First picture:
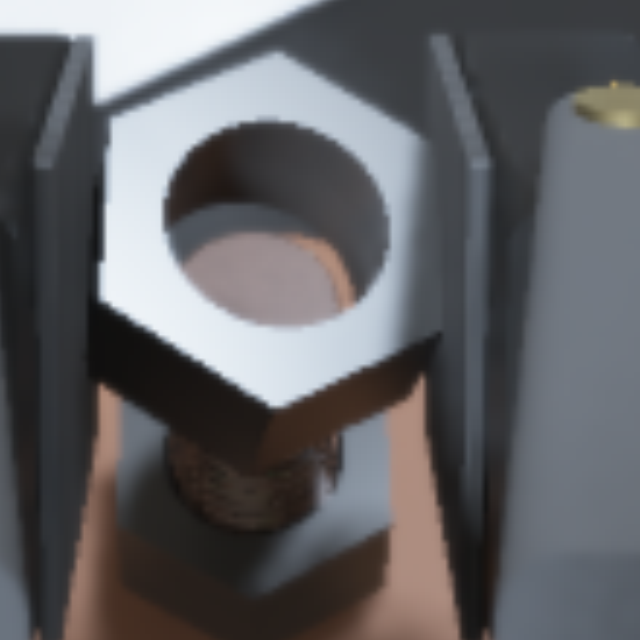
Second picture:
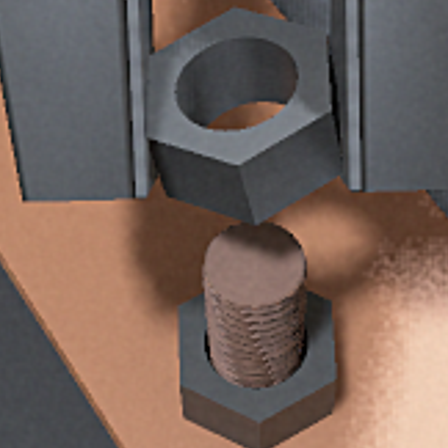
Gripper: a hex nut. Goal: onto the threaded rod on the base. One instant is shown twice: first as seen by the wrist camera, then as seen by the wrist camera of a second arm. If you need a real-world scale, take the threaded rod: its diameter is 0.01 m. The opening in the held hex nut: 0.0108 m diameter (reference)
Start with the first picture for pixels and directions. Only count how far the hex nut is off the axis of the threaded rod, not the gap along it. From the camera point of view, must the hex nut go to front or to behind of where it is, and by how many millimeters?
To behind, 6.0 mm

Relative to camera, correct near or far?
Far

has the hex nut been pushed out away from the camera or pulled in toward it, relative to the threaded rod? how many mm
pulled in toward the camera, 6.0 mm

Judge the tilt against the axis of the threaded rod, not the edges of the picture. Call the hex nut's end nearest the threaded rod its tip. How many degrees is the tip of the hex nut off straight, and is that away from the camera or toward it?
6°, away from the camera

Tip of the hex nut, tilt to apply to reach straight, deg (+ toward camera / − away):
6°

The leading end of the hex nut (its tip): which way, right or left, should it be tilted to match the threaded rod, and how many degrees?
Right, 10°

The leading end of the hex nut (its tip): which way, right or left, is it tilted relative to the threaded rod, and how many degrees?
Left, 10°
